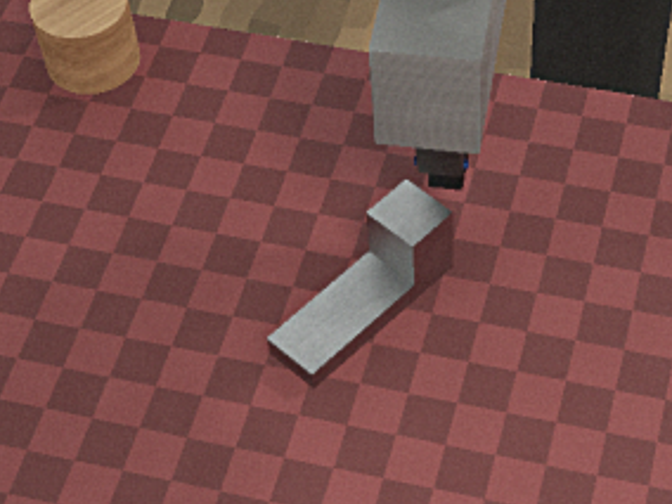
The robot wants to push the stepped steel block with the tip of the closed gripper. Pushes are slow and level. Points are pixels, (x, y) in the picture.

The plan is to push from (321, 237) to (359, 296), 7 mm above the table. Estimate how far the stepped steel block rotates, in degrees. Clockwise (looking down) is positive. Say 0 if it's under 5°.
-24
